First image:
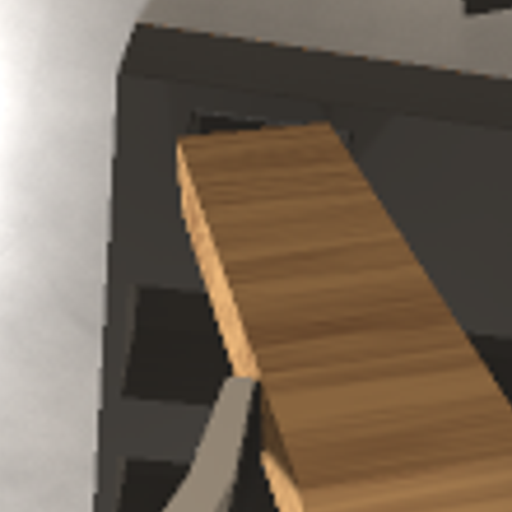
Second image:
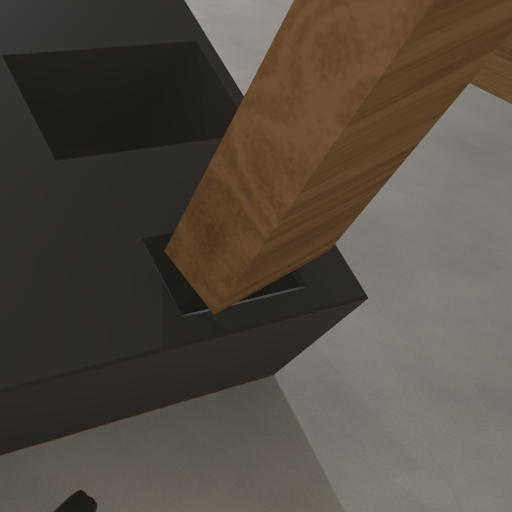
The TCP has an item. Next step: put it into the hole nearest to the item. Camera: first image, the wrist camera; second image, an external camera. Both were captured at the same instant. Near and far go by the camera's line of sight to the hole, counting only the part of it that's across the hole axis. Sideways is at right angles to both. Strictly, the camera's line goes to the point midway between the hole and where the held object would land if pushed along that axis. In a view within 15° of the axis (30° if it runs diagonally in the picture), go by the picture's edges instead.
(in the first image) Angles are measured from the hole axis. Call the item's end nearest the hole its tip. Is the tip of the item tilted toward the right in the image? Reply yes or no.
no
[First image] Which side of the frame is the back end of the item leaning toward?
Right
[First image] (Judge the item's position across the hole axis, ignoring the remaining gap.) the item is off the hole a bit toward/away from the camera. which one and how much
toward, 0.8 mm
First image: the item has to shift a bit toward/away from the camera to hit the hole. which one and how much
away, 0.8 mm
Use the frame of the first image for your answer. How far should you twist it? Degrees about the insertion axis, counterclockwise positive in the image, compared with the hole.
-10
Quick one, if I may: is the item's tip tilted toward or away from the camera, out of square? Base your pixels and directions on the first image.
Toward
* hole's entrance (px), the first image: (267, 164)
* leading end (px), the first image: (255, 168)
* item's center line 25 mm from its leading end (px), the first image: (277, 214)
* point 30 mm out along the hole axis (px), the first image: (267, 214)
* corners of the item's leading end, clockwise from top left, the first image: (175, 137), (328, 122), (330, 197), (183, 214)
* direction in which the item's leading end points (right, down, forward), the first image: [-0.27, -0.55, 0.79]
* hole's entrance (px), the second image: (226, 263)
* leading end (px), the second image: (247, 250)
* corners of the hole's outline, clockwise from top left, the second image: (146, 241), (263, 219), (302, 284), (184, 312)
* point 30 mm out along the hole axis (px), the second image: (301, 180)
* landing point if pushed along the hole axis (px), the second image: (236, 263)
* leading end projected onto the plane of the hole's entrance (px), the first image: (255, 160)
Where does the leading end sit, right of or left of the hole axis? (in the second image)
right
